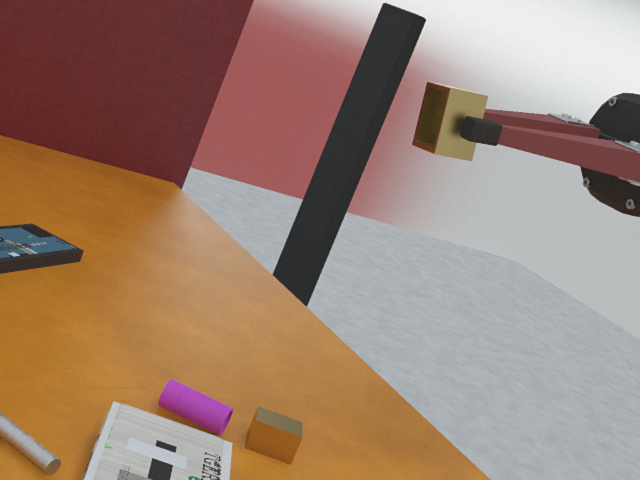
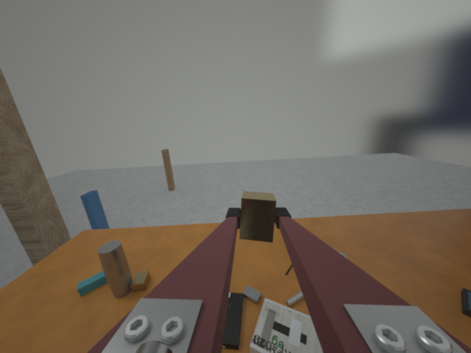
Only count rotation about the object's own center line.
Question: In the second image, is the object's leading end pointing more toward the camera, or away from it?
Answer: away
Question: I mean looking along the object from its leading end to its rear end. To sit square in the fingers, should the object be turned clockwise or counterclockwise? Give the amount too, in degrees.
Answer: clockwise, 4.7 degrees
